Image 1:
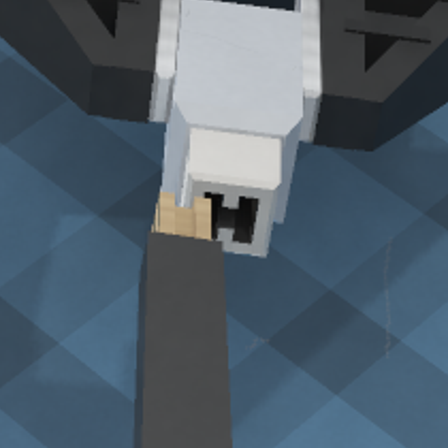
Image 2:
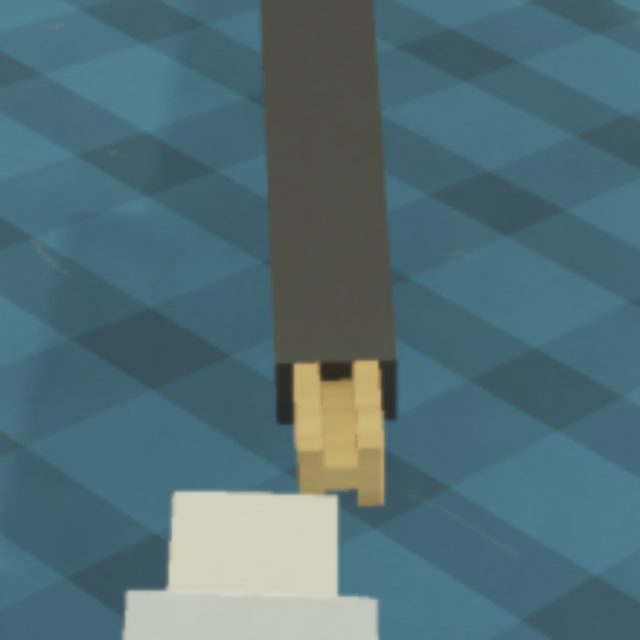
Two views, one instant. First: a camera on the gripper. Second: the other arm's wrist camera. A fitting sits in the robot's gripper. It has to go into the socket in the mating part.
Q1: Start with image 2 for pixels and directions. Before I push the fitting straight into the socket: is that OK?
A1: No. Tilt the fitting's tail end 2° to the right, pivoting on its leading end. Roll it 3° anticlockwise, as seen from its tail end. Move the fitting 3.6 mm to the left and 1.4 mm further from the camera. Then push it straight in.
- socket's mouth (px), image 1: (228, 218)
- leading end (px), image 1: (180, 215)
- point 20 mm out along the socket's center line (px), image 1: (221, 392)
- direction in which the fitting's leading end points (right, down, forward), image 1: [-0.02, -0.69, 0.73]
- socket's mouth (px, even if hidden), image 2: (254, 541)
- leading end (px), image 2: (340, 478)
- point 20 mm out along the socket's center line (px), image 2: (264, 231)
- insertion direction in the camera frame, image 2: [-0.02, 0.68, -0.73]
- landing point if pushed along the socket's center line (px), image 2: (340, 521)
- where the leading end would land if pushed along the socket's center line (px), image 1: (182, 195)
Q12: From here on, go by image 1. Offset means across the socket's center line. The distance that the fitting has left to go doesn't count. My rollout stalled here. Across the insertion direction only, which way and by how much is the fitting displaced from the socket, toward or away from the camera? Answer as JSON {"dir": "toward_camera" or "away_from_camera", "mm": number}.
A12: {"dir": "toward_camera", "mm": 1.7}
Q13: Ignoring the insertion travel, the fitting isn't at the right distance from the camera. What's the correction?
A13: Move it farther from the camera.
